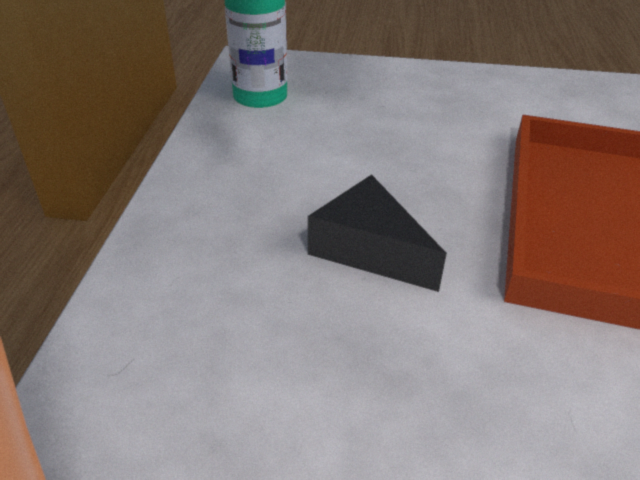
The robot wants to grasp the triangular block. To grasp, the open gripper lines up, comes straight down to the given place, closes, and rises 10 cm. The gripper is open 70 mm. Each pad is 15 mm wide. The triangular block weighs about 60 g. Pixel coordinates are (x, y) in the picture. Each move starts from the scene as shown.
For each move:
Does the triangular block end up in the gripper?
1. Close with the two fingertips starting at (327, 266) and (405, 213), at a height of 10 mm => Yes
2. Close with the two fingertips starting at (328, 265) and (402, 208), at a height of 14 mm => Yes
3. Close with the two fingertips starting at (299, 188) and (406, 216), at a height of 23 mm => No
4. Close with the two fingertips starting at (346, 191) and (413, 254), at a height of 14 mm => No
